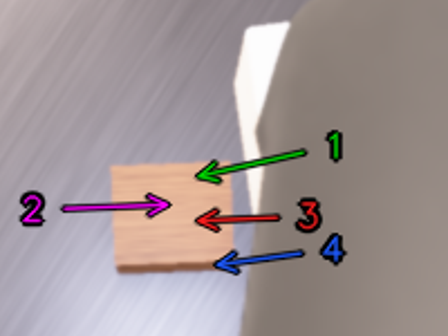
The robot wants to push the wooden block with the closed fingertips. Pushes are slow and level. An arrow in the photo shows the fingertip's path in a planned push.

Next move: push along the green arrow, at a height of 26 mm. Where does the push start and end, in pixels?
From [303, 152] to [199, 176]

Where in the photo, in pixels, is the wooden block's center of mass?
[172, 220]

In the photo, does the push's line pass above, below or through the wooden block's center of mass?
Above it

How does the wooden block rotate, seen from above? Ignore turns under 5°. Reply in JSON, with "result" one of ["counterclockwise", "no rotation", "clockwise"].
{"result": "counterclockwise"}
